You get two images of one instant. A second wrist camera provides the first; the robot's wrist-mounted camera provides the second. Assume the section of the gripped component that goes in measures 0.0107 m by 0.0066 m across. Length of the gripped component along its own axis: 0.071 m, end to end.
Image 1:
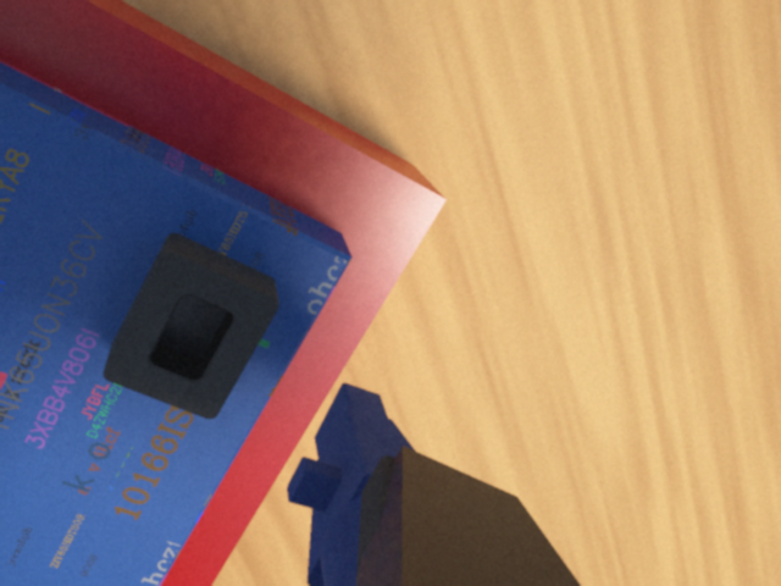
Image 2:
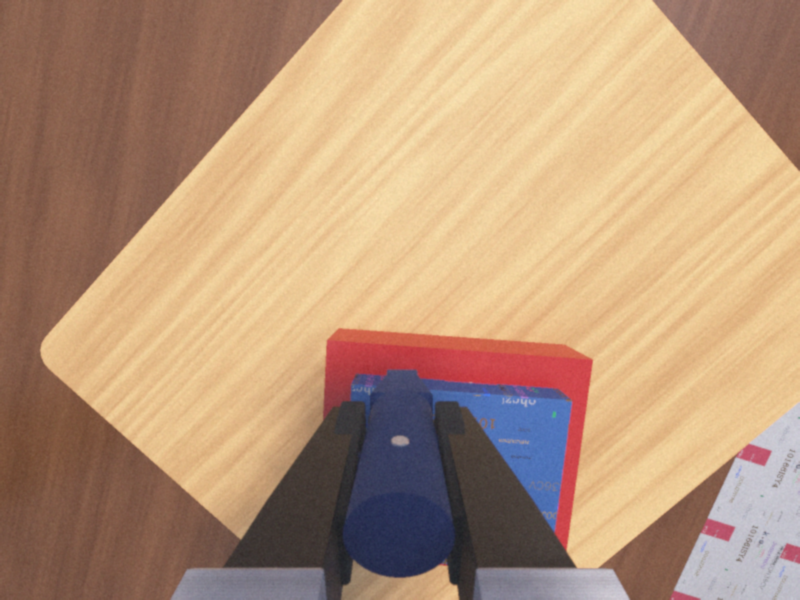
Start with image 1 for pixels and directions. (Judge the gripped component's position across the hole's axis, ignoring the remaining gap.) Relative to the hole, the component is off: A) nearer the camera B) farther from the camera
B

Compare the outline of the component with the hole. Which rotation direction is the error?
Counterclockwise

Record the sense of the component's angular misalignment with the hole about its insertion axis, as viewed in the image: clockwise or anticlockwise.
anticlockwise

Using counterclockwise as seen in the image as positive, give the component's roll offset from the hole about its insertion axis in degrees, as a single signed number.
4

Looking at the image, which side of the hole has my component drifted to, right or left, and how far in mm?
Right, 21 mm

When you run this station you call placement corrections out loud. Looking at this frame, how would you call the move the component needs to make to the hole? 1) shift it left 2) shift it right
1
